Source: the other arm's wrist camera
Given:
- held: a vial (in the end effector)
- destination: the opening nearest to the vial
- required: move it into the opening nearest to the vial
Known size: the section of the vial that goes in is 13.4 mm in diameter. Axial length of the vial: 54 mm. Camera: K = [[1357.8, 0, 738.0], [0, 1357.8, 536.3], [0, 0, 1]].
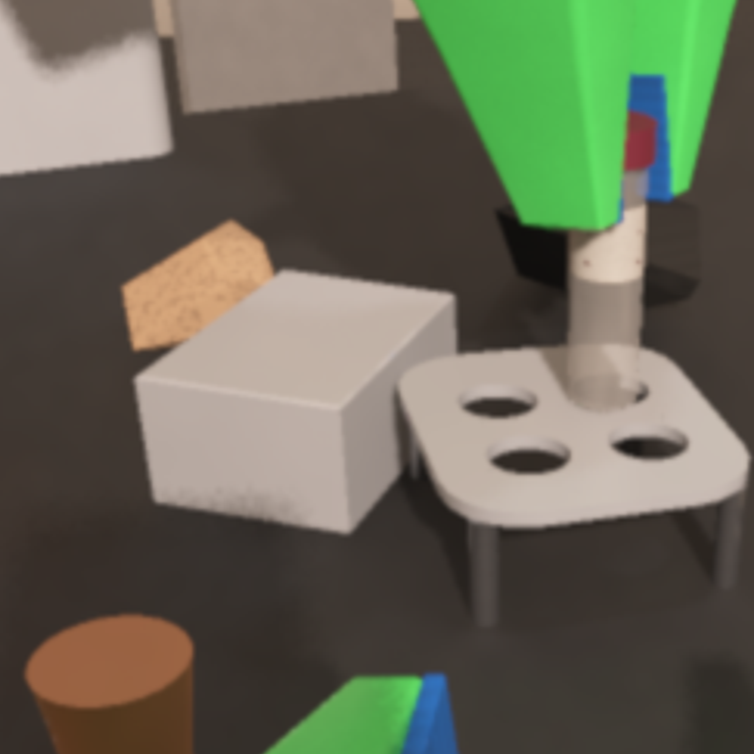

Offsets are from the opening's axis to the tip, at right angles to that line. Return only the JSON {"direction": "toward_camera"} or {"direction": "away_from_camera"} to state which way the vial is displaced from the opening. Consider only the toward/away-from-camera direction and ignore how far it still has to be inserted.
{"direction": "toward_camera"}
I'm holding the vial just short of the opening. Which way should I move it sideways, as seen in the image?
Right.
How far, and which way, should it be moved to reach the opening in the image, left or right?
2 mm right
